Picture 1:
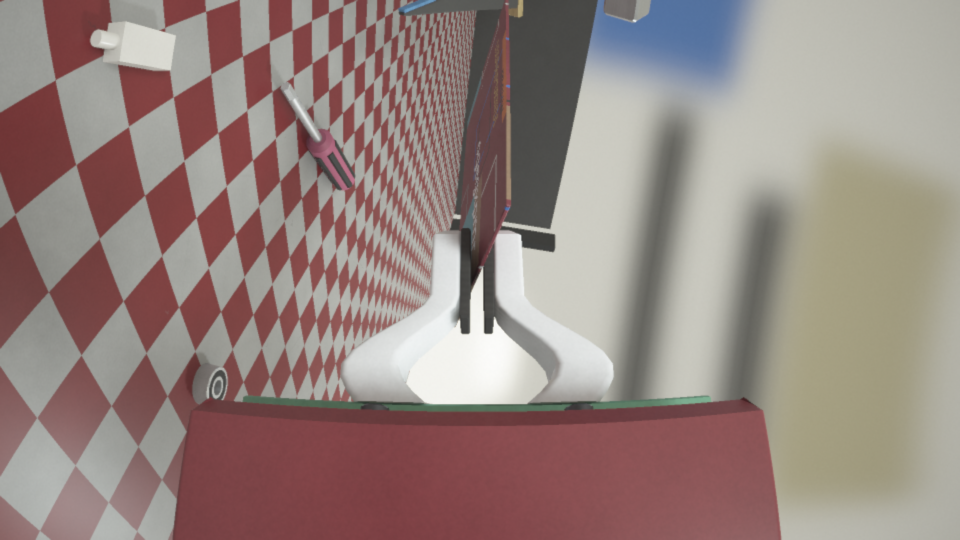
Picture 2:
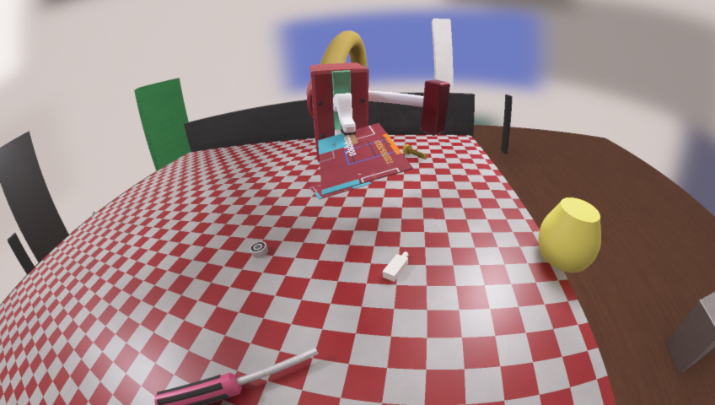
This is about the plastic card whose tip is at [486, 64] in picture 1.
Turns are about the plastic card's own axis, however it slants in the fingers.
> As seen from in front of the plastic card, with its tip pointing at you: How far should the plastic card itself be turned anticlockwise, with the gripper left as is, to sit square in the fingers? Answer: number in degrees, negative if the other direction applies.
-13
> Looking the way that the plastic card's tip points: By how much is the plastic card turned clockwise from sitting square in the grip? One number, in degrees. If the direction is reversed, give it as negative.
+13
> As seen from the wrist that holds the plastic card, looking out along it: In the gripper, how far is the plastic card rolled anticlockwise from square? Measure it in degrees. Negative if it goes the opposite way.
-13
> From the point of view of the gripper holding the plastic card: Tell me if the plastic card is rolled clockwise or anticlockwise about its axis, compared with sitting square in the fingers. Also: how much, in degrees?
clockwise, 13 degrees
